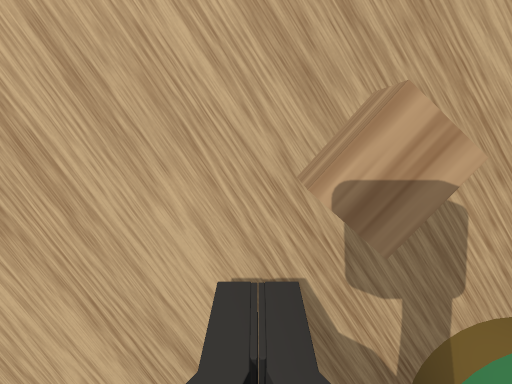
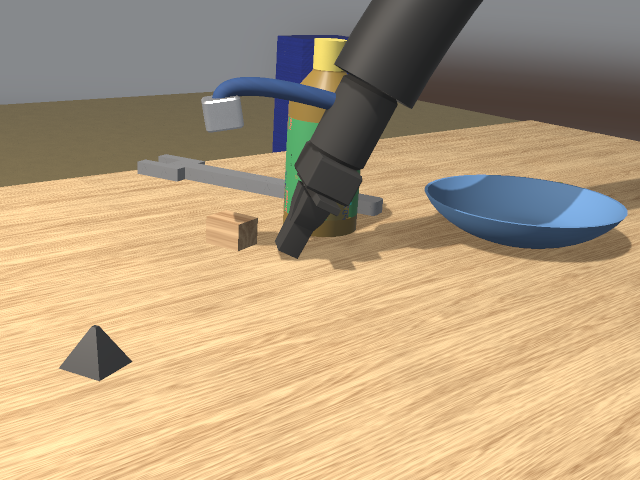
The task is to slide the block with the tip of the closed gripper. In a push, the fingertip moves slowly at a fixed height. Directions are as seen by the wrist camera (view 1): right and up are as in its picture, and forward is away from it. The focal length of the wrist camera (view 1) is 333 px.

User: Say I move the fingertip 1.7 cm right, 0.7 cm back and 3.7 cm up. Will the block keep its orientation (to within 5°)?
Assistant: No.
